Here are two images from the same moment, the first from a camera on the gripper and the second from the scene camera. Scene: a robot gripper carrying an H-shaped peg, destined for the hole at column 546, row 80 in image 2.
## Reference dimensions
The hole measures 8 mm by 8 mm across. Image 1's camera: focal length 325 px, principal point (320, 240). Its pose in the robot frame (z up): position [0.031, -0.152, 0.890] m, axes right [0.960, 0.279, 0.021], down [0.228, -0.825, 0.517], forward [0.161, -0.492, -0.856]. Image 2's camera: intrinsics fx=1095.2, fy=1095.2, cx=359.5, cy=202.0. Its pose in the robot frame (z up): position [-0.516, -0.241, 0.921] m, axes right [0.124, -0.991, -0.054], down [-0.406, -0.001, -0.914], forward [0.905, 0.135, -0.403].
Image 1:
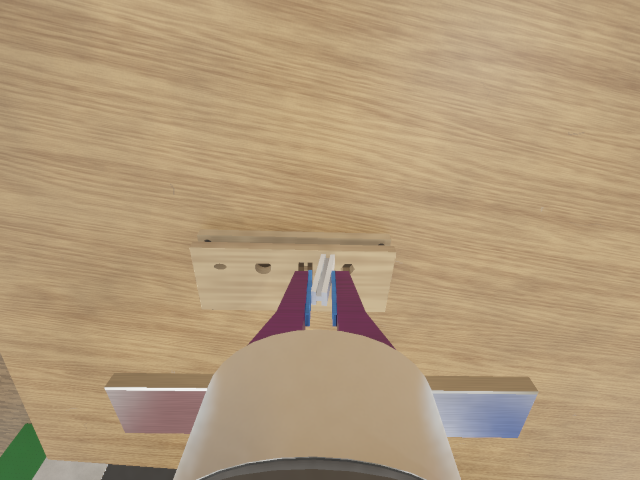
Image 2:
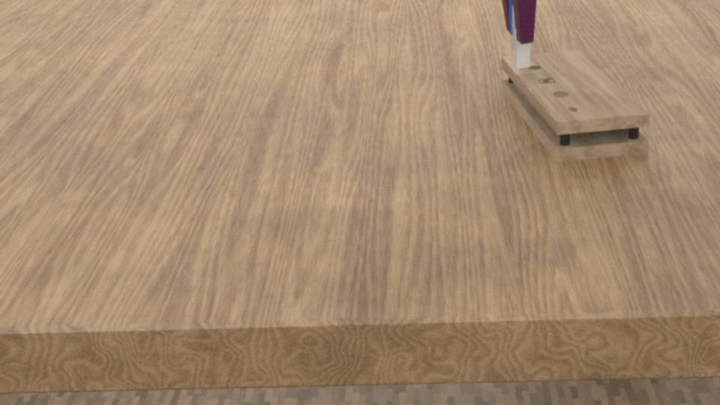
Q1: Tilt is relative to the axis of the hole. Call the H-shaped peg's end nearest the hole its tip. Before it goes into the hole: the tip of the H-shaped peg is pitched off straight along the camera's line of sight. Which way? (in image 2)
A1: Away from the lens
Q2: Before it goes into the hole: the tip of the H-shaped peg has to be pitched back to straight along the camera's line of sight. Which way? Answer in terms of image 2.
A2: Toward the lens
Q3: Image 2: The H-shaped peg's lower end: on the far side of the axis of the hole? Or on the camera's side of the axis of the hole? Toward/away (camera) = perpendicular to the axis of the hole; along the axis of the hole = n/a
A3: far side
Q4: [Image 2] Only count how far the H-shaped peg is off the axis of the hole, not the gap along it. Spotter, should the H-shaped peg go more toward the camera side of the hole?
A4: Yes
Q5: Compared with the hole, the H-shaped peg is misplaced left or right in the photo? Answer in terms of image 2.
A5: Left
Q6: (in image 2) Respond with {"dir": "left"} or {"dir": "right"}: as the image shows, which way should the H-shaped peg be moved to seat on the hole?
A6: {"dir": "right"}
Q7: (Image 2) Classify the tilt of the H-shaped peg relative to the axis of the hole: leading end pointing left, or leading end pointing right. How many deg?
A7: right, 0.4 degrees
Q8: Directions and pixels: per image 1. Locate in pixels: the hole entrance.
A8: (305, 268)
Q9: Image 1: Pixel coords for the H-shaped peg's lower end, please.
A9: (328, 260)
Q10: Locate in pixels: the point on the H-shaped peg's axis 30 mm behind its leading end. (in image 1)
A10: (320, 293)
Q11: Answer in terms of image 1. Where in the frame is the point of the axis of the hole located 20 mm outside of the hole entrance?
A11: (304, 290)
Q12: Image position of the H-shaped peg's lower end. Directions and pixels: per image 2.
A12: (521, 64)
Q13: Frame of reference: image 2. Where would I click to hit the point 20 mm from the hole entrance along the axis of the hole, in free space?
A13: (546, 44)
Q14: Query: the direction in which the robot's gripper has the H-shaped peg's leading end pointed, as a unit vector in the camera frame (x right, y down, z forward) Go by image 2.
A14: [0.09, 0.83, 0.55]
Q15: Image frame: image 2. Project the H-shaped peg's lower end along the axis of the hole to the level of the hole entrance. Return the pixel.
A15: (521, 75)
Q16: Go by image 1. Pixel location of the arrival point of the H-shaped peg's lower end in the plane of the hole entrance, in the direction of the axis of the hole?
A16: (327, 253)
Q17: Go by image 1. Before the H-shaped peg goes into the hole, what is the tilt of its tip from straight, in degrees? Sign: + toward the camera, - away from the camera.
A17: -3.5°
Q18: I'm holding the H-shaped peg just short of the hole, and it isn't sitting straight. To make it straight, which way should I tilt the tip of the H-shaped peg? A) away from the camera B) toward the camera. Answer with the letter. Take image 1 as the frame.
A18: B
